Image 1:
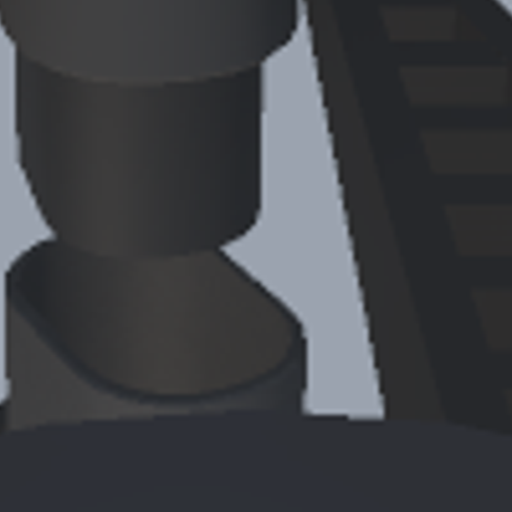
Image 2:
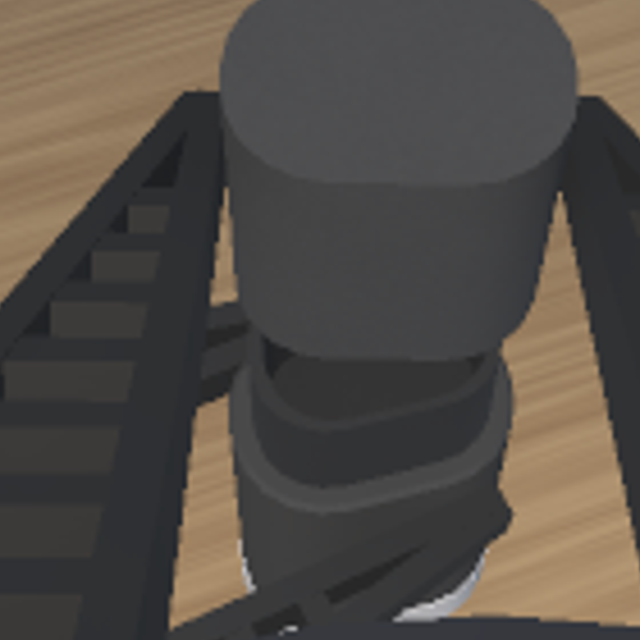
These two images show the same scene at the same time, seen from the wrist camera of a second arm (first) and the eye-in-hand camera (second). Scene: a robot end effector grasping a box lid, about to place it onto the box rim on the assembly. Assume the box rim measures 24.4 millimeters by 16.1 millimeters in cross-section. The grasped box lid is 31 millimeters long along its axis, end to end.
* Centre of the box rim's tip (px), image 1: (134, 177)
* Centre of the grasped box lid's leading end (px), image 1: (151, 305)
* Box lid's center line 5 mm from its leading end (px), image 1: (151, 360)
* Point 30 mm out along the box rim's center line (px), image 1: (136, 510)
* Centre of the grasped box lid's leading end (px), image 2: (386, 264)
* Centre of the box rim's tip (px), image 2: (375, 340)
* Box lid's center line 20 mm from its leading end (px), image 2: (394, 149)
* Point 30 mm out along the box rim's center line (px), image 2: (383, 181)
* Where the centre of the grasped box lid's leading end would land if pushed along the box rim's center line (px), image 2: (382, 322)
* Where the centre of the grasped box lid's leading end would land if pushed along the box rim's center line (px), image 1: (151, 167)
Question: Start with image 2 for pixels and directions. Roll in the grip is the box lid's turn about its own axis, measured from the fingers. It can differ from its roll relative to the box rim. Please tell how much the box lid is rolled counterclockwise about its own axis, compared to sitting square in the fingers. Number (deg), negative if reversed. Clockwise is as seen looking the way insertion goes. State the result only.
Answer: 0.0
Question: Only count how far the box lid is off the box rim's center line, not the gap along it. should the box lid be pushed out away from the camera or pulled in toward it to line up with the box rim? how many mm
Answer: pulled in toward the camera, 1.9 mm
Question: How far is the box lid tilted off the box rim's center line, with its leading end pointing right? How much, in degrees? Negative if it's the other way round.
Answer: -0.3
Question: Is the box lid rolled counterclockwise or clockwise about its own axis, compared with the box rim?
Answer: Clockwise
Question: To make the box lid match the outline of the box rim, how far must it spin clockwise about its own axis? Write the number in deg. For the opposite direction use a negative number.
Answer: -15.4
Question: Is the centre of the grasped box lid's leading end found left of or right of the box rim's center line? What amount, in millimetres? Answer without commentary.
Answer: 0.6 mm right
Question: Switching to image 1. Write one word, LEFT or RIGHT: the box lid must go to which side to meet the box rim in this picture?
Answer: LEFT
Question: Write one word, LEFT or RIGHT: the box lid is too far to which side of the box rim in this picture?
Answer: RIGHT
